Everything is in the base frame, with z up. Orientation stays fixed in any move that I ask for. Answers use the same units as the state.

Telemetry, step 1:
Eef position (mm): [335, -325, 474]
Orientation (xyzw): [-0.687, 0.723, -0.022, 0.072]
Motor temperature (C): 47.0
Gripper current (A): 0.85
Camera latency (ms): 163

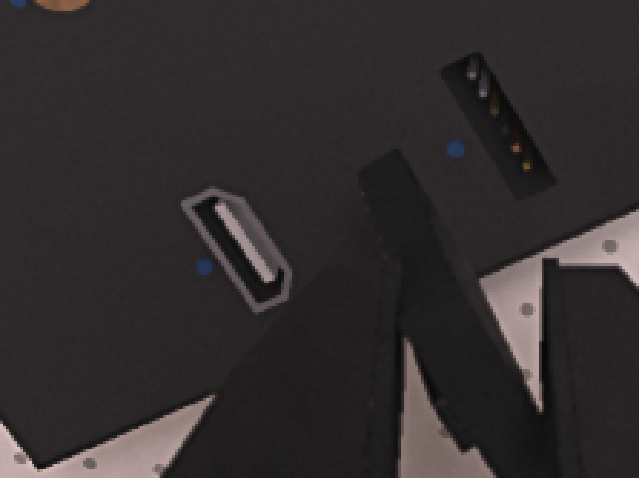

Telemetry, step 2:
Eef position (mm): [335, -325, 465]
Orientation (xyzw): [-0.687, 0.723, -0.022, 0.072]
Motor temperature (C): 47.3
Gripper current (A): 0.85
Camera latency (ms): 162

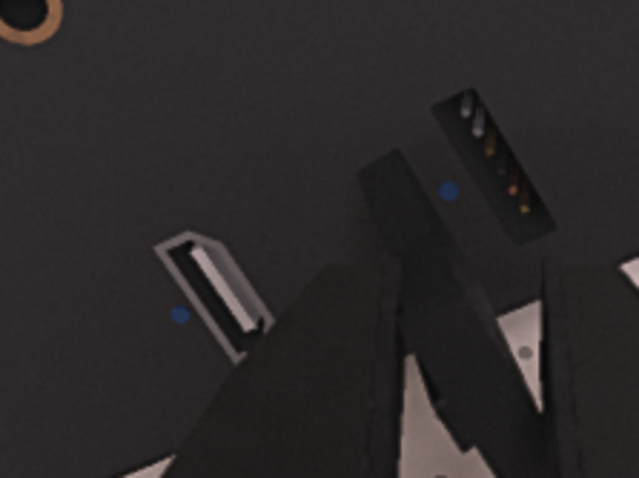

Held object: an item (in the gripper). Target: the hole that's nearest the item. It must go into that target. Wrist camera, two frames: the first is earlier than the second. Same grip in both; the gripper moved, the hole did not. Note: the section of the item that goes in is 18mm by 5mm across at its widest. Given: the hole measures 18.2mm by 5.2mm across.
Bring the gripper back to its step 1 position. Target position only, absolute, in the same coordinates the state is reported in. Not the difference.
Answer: [335, -325, 474]

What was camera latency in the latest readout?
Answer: 162 ms

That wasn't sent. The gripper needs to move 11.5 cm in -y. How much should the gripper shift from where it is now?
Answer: [0, -115, 0]

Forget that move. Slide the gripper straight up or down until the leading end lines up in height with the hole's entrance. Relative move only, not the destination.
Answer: [0, 0, -1]
